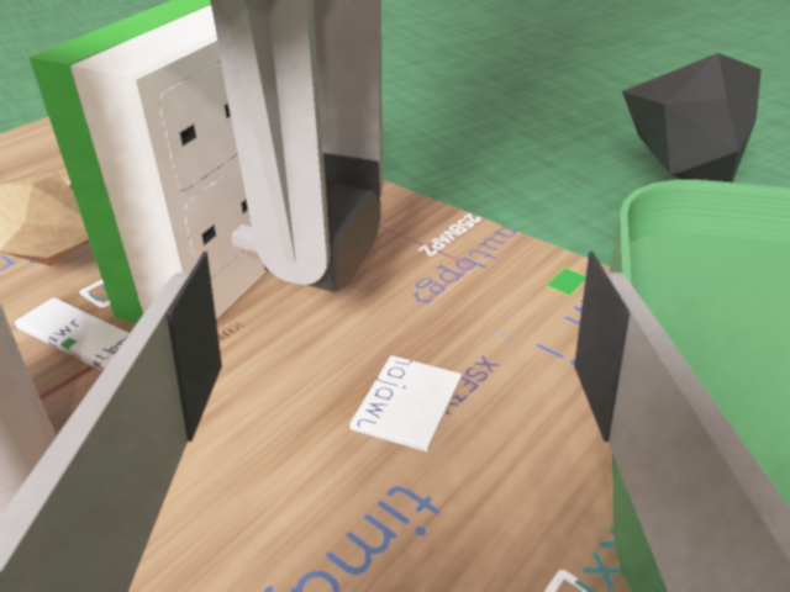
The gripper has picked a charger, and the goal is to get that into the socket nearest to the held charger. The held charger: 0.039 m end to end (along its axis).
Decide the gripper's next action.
Swing the charger's tail end 5 degrees closer to the camera, pivoting on its leading end. Twist it 6 degrees clockwise, as seen from its tail end. Shift the charger 3 mm down in the image and 2 mm farther from the camera. Then slide it straight in.
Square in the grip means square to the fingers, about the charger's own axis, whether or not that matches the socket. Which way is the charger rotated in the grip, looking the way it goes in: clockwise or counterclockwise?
counterclockwise
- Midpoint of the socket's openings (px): (228, 219)
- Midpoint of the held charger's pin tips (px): (253, 215)
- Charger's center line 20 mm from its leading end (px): (307, 229)
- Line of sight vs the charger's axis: 62 degrees
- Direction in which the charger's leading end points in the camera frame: [-0.93, -0.25, 0.26]
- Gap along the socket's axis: 11 mm
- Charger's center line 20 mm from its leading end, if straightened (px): (305, 228)
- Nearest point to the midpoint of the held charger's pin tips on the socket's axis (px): (254, 225)
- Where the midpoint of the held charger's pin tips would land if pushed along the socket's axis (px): (227, 208)
